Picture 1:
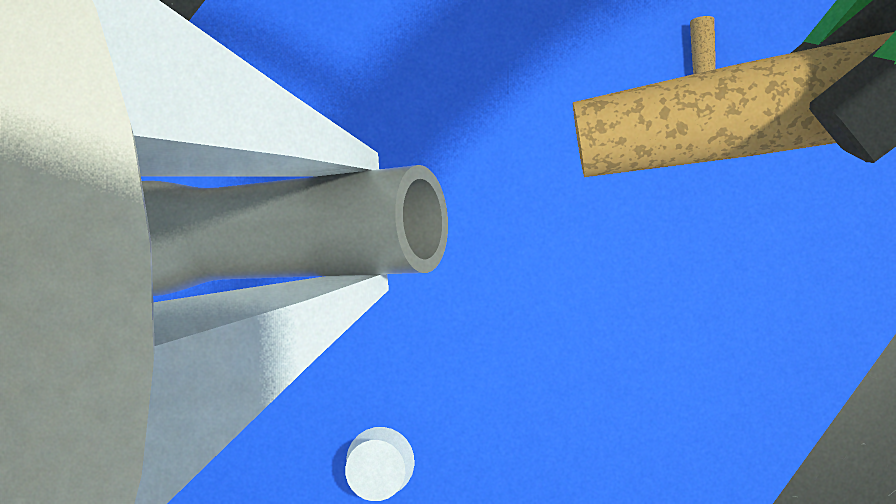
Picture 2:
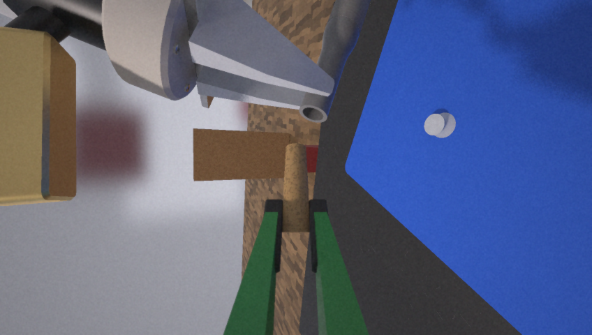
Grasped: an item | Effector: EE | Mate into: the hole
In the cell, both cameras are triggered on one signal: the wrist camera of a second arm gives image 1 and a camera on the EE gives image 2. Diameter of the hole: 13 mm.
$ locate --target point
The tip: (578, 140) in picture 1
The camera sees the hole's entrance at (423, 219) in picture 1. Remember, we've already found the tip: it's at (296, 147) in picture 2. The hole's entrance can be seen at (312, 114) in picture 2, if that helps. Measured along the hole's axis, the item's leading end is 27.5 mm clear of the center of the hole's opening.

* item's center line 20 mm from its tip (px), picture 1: (730, 112)
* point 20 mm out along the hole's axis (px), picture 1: (541, 210)
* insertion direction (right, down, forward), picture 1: [-0.89, 0.04, 0.45]
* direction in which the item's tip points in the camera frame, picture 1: [-0.97, 0.15, 0.16]
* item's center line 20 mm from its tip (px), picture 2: (296, 184)
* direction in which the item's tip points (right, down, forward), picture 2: [0.00, -0.95, 0.31]
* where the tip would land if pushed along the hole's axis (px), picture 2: (311, 103)
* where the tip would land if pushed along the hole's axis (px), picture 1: (404, 160)

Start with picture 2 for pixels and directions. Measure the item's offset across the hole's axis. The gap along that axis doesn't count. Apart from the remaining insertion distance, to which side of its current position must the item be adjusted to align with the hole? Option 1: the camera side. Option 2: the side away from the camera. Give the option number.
2

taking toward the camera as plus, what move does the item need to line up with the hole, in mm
-10.0 mm

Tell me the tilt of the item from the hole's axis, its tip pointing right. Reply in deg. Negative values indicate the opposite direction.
-18.4

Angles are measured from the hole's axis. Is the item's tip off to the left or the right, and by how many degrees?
The left, 18.4°

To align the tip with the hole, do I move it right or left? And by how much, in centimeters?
0.27 cm right

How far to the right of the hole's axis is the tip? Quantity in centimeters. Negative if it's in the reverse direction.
-0.27

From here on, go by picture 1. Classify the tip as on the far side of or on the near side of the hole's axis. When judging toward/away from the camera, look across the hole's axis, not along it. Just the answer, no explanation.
near side

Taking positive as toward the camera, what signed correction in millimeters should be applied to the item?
-4.1 mm

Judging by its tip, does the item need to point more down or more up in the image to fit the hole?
up

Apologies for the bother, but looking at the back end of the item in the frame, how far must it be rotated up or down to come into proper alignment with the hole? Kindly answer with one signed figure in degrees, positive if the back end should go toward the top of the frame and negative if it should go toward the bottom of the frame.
-4.4°
